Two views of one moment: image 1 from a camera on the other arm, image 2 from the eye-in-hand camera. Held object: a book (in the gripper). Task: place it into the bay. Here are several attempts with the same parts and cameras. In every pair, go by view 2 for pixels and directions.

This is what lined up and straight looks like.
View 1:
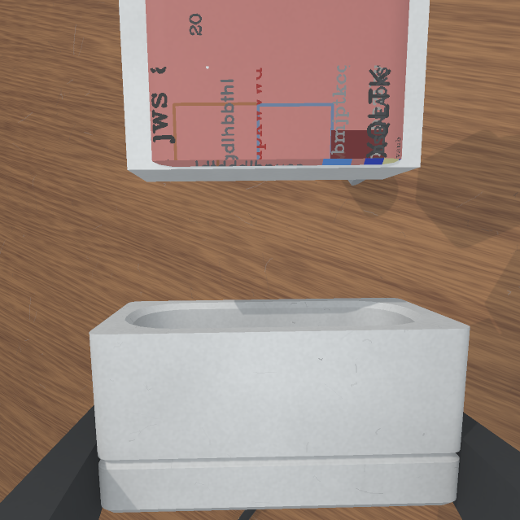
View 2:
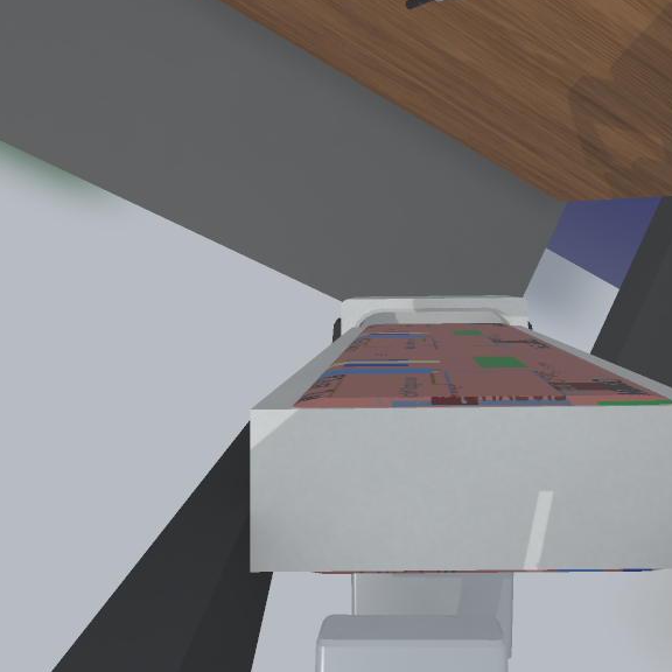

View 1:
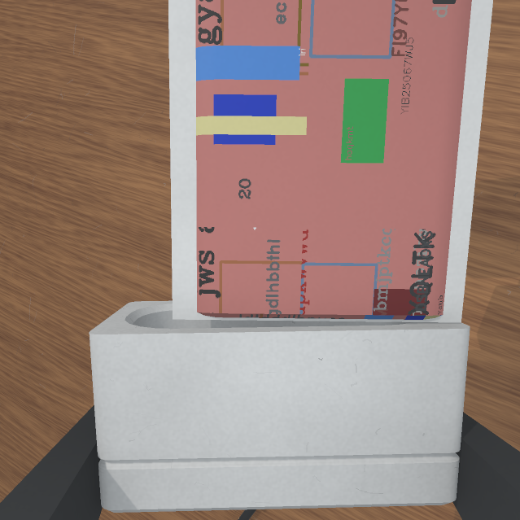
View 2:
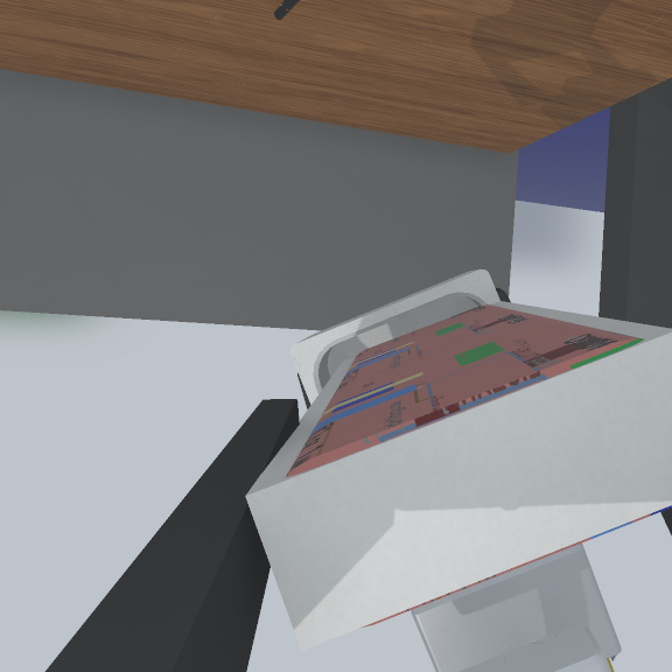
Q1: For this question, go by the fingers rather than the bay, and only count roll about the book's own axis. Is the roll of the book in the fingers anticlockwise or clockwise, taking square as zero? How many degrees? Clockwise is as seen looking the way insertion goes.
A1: 20.0 degrees anticlockwise
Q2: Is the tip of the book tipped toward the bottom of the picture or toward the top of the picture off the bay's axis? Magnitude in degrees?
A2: 0.4 degrees down
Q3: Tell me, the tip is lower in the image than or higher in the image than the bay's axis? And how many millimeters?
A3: 0.1 mm lower
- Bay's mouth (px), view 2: (407, 356)
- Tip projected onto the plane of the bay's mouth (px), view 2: (433, 357)
